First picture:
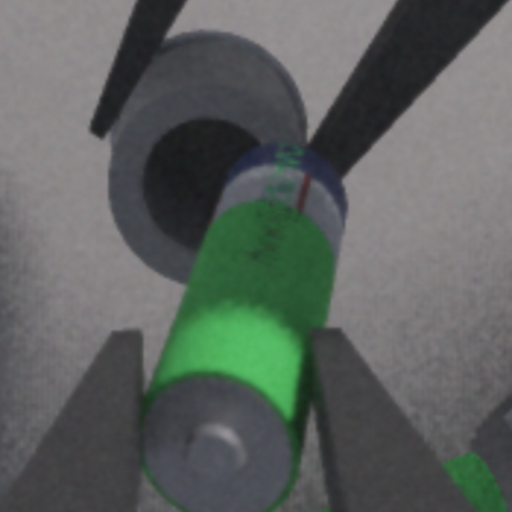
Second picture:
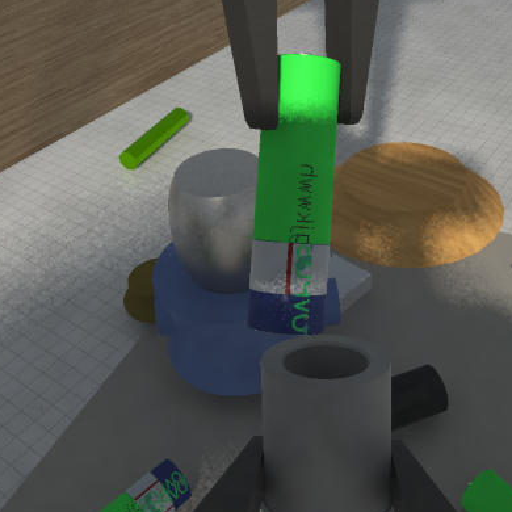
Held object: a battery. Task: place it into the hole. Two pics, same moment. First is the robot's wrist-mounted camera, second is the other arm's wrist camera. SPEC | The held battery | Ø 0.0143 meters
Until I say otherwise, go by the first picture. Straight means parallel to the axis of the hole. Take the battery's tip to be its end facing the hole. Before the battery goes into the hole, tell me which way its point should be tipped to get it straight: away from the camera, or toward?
Away

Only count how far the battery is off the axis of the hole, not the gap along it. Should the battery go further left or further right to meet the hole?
left

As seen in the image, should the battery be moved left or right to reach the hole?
Left

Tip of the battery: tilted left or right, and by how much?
Right by 11°
